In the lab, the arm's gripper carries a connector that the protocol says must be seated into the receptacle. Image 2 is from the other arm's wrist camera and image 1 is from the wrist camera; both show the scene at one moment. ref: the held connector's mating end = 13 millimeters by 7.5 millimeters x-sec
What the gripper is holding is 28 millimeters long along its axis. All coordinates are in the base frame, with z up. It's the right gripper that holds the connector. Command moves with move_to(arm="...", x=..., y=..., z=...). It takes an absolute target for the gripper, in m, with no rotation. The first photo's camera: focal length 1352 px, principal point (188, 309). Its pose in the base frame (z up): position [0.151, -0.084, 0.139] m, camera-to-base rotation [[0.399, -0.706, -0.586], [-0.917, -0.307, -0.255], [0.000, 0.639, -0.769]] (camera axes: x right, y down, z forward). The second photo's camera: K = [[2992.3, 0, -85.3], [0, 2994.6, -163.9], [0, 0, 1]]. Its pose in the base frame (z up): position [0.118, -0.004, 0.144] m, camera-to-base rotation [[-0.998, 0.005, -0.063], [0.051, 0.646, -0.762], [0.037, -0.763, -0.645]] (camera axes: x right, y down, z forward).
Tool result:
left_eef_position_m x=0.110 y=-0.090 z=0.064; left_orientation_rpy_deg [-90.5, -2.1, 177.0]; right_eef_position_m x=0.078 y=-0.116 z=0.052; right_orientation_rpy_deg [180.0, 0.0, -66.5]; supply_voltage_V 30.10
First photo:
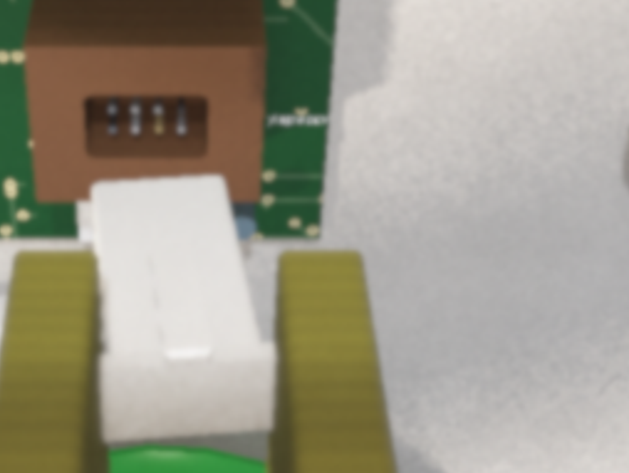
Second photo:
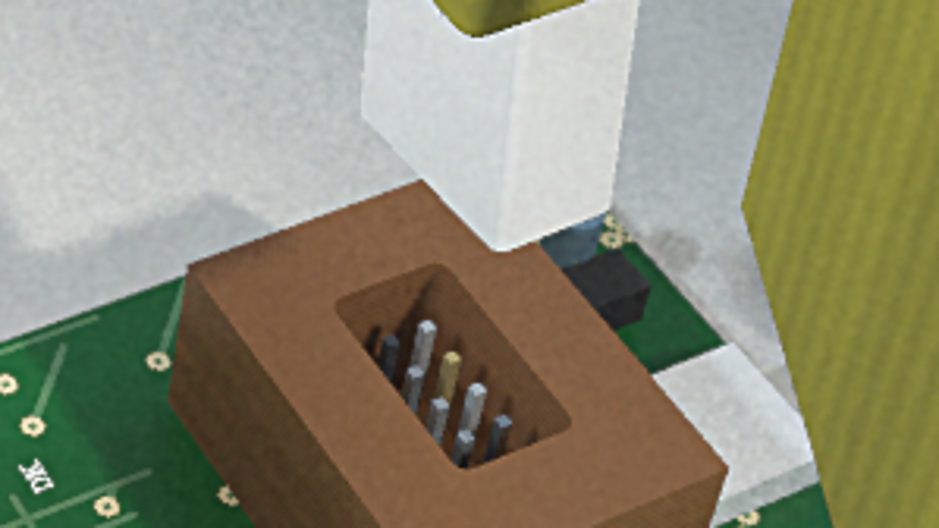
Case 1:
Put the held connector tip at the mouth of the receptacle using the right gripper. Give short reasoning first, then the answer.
Now at x=0.078 y=-0.116 z=0.052
Move by x=0.000 y=0.002 z=-0.015
x: 0.078 + 0.000 = 0.078
y: -0.116 + 0.002 = -0.114
z: 0.052 - 0.015 = 0.037
=> move_to(arm="right", x=0.078, y=-0.114, z=0.037)
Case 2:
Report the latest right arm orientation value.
[180.0, 0.0, -66.5]
